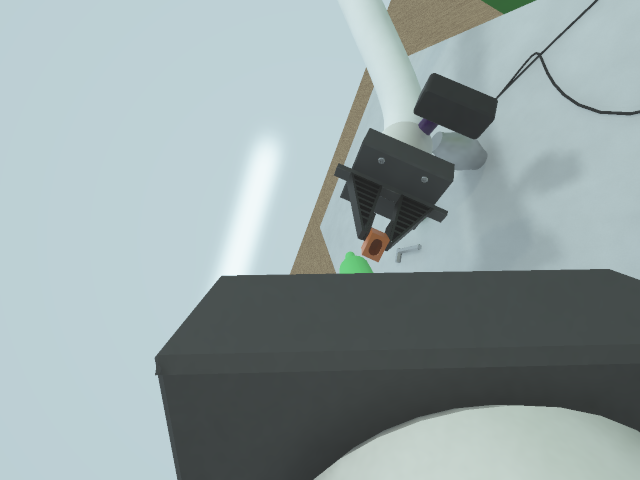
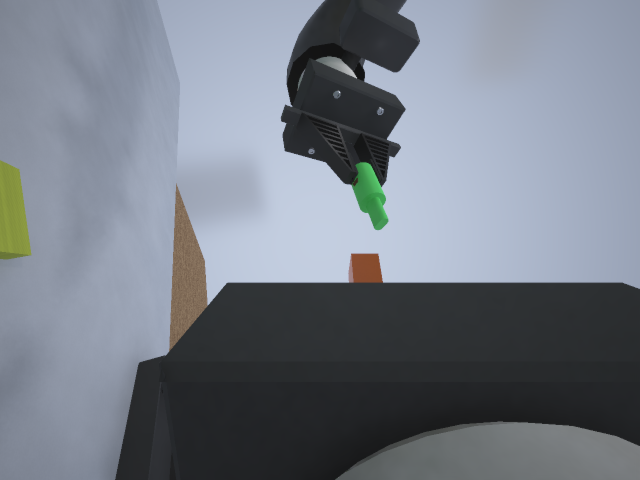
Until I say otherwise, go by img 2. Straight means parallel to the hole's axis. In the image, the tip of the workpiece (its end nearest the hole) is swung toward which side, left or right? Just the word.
right

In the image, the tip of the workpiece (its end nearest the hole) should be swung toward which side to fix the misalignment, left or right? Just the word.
left

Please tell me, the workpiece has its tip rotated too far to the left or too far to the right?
Too far to the right.

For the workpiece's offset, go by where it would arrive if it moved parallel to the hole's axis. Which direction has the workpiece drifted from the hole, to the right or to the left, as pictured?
It has drifted to the right.

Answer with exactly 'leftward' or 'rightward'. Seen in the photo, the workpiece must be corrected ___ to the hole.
leftward

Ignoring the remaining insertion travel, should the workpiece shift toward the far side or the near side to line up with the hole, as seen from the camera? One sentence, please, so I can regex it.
It should shift toward the near side.
